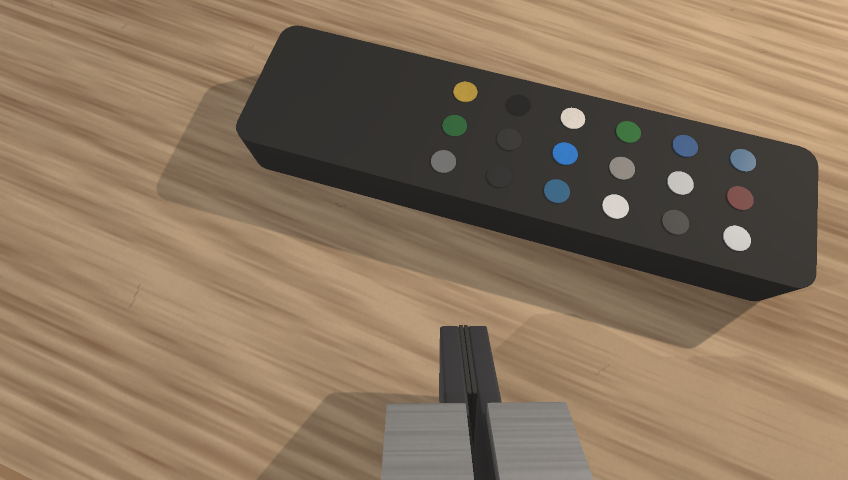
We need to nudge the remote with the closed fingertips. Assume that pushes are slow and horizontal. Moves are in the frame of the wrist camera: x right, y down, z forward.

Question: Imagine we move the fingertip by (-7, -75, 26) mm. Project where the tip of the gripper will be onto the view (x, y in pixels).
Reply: (432, 98)

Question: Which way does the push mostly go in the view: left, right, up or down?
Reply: up

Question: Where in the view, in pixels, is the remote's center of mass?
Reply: (517, 158)

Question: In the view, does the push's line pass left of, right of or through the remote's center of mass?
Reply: Left of it

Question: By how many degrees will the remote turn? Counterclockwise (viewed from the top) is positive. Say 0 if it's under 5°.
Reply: -27
